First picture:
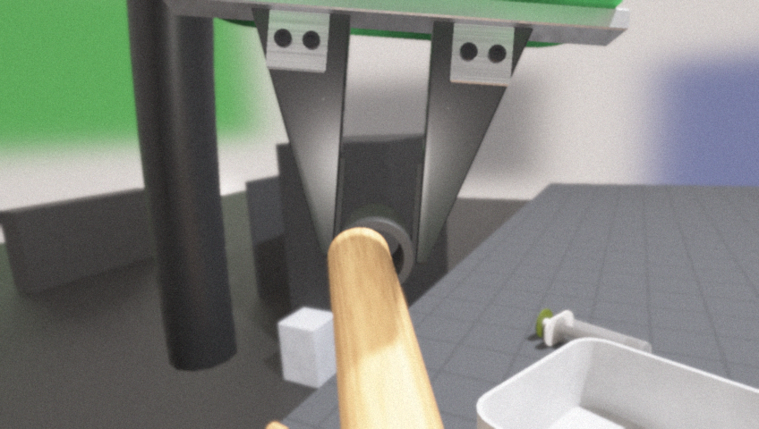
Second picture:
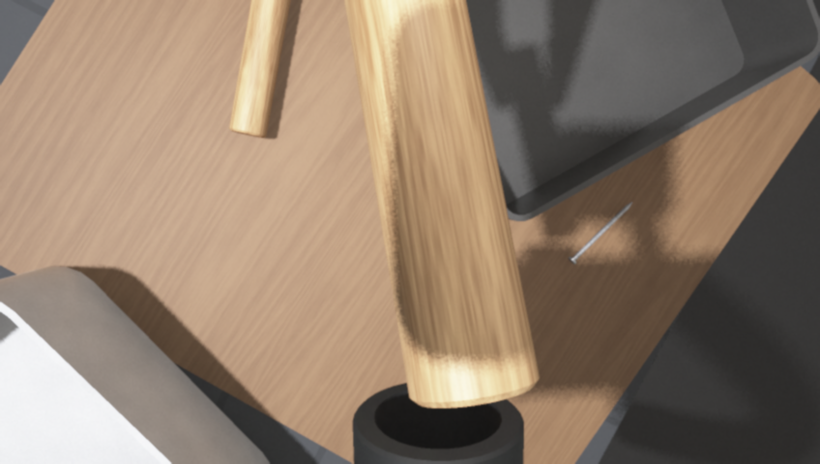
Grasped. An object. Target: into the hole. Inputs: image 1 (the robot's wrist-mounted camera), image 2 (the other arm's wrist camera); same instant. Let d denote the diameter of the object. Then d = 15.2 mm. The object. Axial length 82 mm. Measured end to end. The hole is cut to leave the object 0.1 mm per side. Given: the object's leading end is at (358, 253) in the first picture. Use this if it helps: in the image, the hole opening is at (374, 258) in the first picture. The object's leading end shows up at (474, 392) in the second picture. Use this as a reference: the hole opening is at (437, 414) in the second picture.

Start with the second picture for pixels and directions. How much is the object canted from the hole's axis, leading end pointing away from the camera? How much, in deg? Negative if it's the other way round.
-14.9

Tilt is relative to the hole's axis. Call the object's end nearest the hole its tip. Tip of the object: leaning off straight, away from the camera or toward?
Toward

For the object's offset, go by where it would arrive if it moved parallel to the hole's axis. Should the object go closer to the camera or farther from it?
Farther

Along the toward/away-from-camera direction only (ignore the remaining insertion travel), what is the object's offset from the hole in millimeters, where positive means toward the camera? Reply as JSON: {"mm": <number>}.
{"mm": 1.6}

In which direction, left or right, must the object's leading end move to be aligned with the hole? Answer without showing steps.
left

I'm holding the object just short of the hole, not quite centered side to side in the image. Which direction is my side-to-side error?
Rightward.
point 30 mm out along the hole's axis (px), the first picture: (373, 297)
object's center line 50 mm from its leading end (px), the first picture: (388, 412)
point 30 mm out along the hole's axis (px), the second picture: (436, 164)
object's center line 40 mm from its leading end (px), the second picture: (417, 71)
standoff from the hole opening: 3.6 mm
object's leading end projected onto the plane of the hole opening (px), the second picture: (474, 421)
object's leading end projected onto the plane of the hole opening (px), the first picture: (358, 250)
